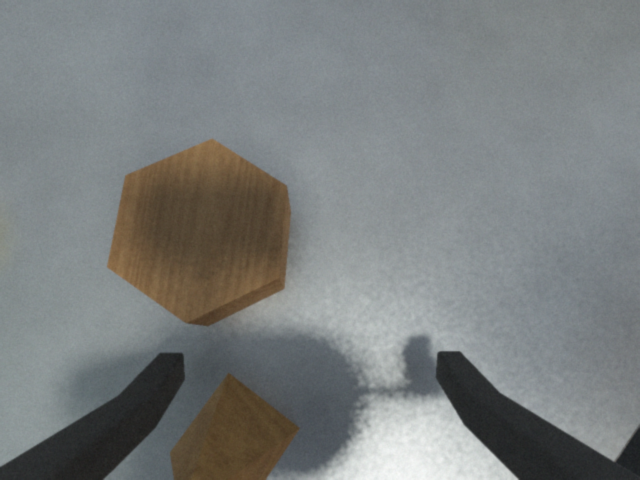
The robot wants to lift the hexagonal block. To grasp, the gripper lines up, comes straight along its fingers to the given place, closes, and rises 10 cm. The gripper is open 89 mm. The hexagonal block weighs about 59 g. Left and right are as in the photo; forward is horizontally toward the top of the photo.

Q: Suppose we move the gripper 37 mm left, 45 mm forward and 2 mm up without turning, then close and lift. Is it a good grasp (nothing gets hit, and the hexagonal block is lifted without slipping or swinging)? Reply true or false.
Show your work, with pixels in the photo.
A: Open fingertips: (93, 239) and (332, 239)
Their height above the table: 26 mm
Way in: clear.
The fingers overlap it by 7 mm from their tips.
Width at the pads: 61 mm
Once gripped, the pads press on it head-on.
Weight: about 59 g
Center of mass: (210, 235)
The pads can hold that.
Answer: true
